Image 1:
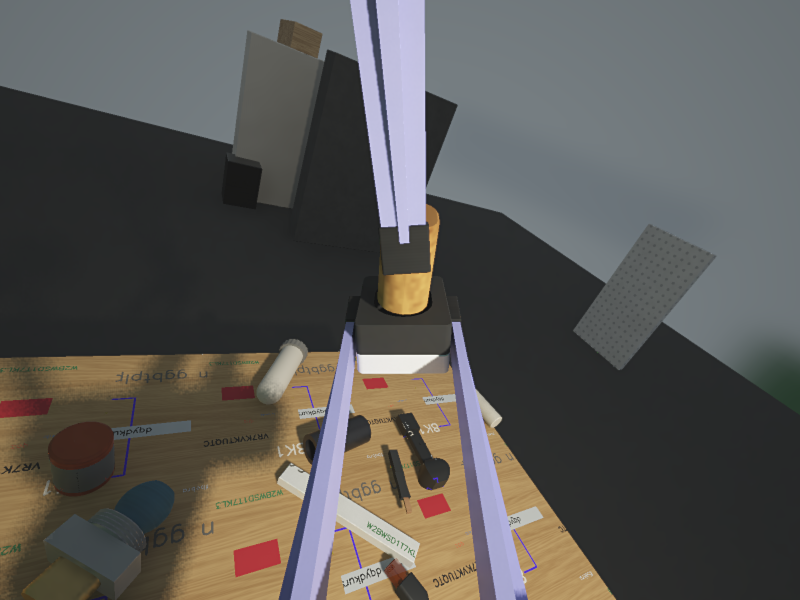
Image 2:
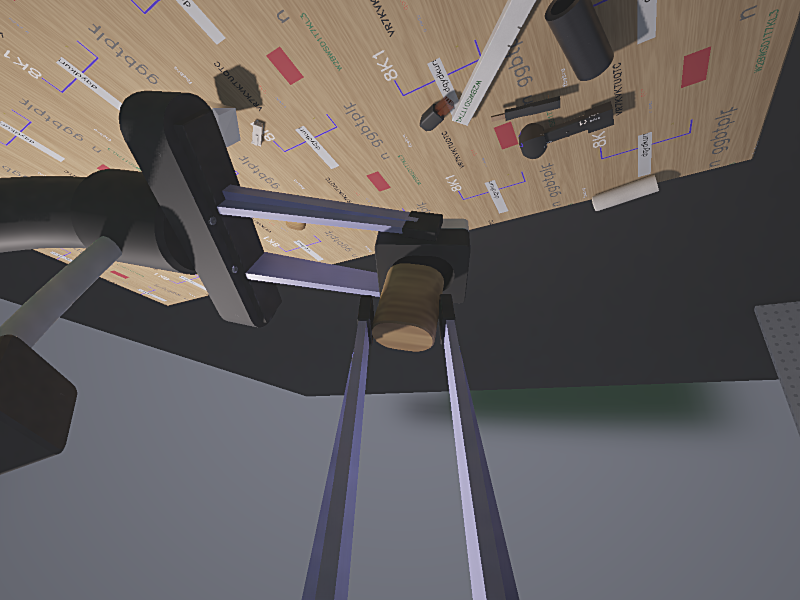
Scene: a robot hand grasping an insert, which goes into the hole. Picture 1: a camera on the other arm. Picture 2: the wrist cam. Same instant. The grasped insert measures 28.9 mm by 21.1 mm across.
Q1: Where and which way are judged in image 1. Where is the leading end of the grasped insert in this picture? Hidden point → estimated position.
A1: [402, 295]
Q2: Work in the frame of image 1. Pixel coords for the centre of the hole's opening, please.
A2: [403, 297]
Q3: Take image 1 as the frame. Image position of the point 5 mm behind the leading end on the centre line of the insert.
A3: [403, 285]
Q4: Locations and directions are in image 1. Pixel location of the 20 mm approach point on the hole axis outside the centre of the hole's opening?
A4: [403, 254]
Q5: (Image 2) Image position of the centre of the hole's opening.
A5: [421, 275]
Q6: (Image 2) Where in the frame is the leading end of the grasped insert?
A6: [415, 278]
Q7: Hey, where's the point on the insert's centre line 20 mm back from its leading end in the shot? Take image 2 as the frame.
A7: [408, 308]
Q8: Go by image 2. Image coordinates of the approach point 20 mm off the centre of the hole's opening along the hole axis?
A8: [420, 303]
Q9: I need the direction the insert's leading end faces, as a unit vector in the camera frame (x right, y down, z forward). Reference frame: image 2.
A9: [0.18, -0.75, 0.64]
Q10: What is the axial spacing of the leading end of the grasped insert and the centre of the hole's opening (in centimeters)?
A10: 0.26
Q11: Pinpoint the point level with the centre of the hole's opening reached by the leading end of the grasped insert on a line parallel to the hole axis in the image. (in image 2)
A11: [415, 275]
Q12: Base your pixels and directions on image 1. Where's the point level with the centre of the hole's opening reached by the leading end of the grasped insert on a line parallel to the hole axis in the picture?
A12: [402, 300]
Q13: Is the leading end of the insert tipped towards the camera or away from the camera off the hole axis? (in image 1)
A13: away
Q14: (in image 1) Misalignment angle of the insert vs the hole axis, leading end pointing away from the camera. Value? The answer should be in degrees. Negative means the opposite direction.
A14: 6
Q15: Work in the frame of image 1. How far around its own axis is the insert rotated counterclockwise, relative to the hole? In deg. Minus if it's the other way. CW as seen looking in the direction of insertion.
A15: -1
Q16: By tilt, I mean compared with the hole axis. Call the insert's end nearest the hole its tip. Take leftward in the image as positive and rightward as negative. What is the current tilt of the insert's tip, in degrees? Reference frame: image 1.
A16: 5°
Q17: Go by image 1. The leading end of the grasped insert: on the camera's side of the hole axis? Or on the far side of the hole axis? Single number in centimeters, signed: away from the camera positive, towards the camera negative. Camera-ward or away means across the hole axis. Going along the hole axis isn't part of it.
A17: -0.31
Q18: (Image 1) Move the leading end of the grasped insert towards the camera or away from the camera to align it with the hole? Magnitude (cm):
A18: 0.31 cm away
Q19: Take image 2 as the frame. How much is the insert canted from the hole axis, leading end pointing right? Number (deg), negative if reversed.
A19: 6
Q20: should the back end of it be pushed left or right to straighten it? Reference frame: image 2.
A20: right
